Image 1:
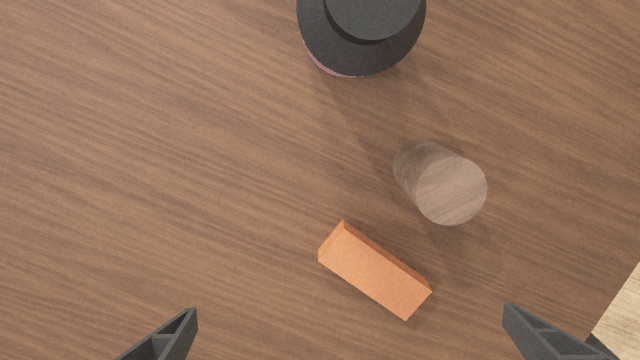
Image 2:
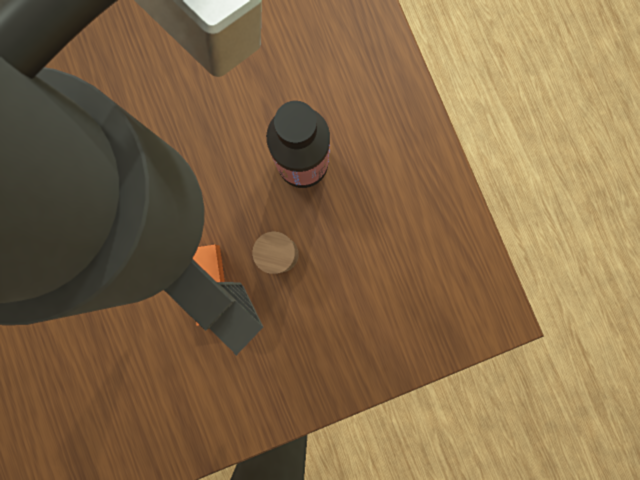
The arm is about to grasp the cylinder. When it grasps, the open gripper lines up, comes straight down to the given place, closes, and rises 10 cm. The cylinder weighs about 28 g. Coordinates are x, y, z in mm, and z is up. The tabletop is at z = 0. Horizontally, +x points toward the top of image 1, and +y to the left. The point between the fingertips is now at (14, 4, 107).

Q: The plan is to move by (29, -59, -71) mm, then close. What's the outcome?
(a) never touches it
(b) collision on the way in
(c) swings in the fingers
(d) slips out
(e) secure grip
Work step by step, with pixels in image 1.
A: Open fingertips: (352, 184) and (561, 181)
Their height above the table: 36 mm
Way in: clear.
The fingers overlap it by 20 mm from their tips.
Width at the pads: 32 mm
Once gripped, the pads press on it head-on.
Weight: about 28 g
Center of mass: (433, 177), 1 mm horizontally from the middle of where it's gripped
The pads can hold that.
Answer: e
